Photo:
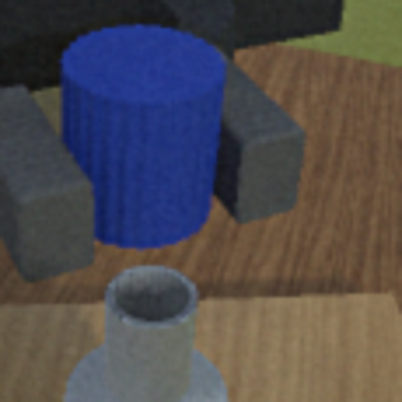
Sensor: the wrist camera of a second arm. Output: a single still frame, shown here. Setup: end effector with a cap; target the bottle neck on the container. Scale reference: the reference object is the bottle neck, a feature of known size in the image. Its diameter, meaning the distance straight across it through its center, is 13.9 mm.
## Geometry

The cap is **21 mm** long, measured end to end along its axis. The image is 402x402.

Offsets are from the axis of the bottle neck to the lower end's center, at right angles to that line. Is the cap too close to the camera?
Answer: Yes.

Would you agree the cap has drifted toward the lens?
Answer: Yes

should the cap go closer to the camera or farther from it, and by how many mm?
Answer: farther from the camera, 2.3 mm

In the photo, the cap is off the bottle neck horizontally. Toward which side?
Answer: The left side
